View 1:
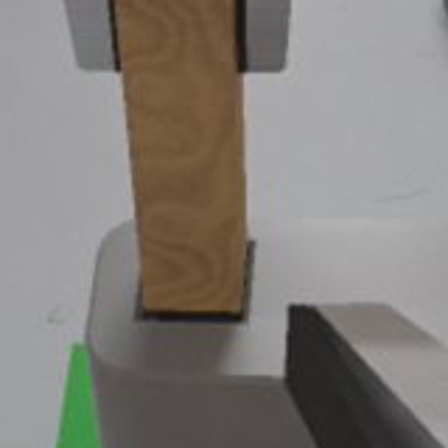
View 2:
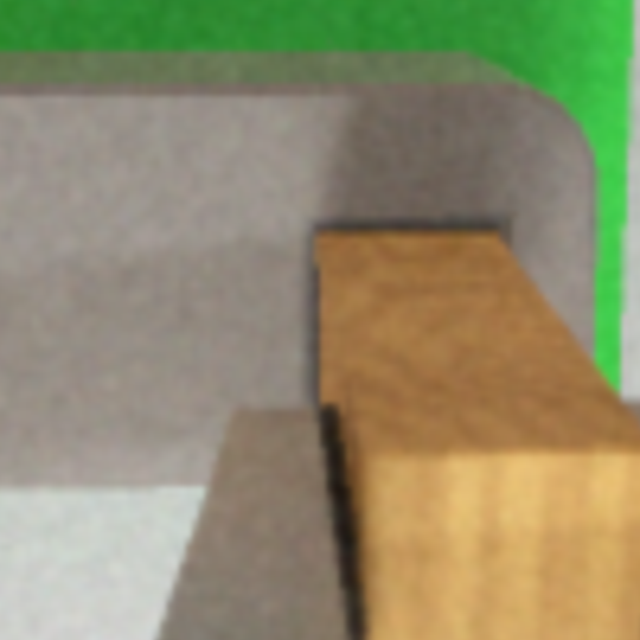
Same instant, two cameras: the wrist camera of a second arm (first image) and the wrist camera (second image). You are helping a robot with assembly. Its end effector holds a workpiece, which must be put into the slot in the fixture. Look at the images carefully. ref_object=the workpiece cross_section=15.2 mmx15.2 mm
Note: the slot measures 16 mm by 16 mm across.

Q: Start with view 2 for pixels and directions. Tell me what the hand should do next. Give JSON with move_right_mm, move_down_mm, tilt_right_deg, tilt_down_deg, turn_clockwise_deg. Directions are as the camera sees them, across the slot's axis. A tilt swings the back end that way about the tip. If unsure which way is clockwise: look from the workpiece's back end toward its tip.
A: {"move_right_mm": 0.2, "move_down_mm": 0.3, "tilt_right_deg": 0, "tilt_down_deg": 0, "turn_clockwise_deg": 0}
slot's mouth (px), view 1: (195, 279)
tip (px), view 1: (196, 275)
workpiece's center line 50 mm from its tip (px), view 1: (181, 26)
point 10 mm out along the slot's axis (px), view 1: (192, 235)
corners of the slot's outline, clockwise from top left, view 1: (150, 241), (248, 243), (242, 318), (140, 316)
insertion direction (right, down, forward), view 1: [0.10, 0.59, 0.80]
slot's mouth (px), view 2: (408, 321)
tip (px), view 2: (406, 320)
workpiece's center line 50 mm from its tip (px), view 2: (464, 474)
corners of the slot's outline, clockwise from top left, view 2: (315, 230), (500, 228), (497, 409), (317, 412)
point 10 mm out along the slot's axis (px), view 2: (417, 344)
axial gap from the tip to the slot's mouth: 1.2 mm
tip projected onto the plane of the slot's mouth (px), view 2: (405, 318)
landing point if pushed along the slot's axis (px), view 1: (196, 280)
